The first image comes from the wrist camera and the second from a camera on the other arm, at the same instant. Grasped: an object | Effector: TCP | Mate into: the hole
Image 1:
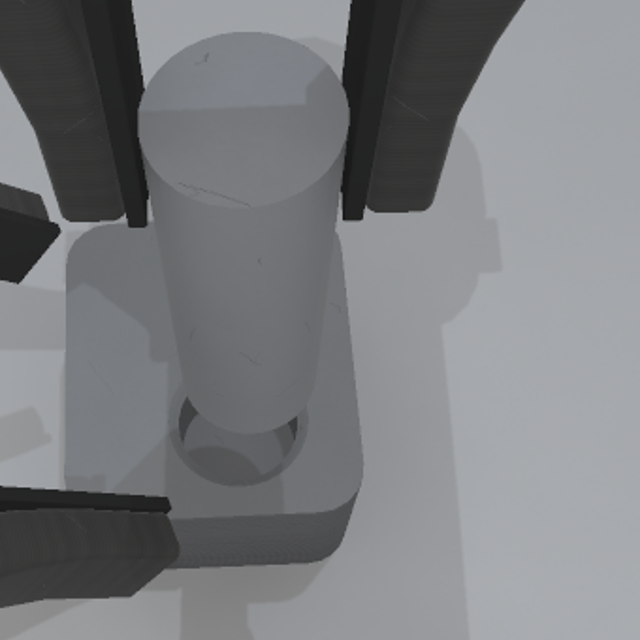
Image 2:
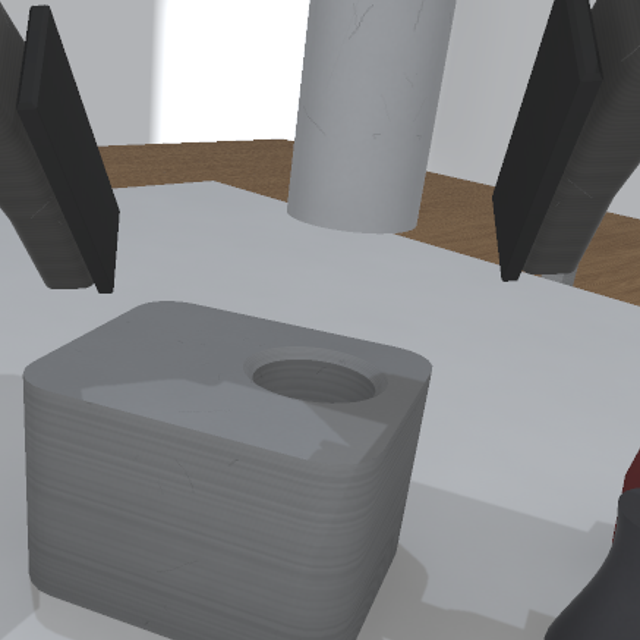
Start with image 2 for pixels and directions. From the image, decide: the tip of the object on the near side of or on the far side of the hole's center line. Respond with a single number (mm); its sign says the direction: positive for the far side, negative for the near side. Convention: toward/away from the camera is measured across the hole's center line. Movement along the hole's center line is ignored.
2

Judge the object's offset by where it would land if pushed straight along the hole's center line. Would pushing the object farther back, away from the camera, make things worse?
Yes
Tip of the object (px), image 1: [248, 370]
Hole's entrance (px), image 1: [237, 419]
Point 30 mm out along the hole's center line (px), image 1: [235, 357]
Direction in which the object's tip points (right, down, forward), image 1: [0.10, 0.37, 0.93]
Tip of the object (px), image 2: [351, 217]
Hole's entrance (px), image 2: [315, 372]
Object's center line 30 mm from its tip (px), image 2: [378, 27]
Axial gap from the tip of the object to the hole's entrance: 29 mm
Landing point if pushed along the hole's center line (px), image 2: [329, 371]
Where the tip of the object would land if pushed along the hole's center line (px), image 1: [249, 429]
